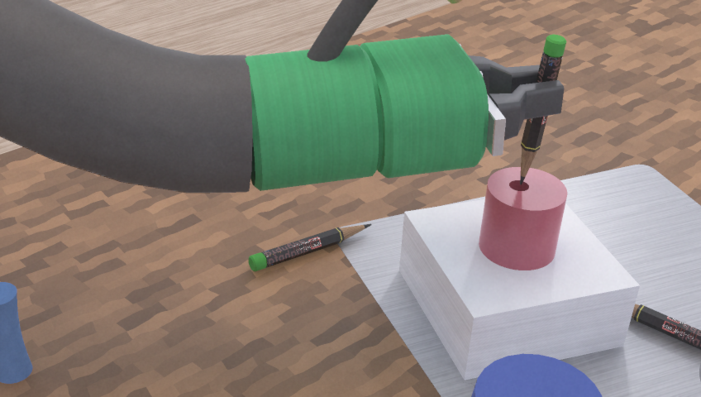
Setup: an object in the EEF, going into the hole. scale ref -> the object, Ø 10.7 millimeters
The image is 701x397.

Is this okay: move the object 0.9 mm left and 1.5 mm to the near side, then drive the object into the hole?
Not yet. Swing the object's rear end 3 degrees left, pivoting on its bottom. Then make that move, and slide it straight in.
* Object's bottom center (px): [520, 184]
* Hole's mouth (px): [519, 185]
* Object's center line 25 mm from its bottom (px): [530, 147]
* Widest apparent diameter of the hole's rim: 20 px
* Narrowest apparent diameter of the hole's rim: 11 px
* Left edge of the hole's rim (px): [509, 184]
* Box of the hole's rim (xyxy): [509, 180, 529, 191]
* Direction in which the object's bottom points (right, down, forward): [-0.11, 0.82, 0.56]
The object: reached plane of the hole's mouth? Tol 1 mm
Yes
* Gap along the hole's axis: 0.2 mm
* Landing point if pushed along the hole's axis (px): [520, 184]
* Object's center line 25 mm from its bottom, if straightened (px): [527, 146]
